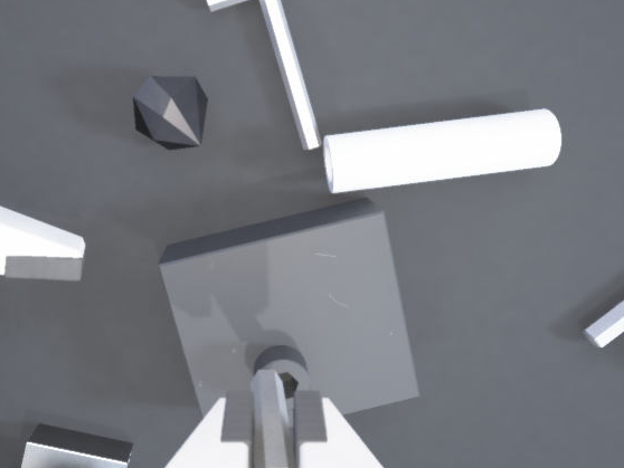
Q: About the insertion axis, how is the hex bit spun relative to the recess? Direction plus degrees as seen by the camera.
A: CW 13.0°

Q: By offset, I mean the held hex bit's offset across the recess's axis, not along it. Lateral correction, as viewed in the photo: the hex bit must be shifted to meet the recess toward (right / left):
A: Right

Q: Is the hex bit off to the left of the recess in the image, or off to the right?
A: It's off to the left.

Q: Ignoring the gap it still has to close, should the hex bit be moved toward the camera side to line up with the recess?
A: No

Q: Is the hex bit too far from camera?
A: No
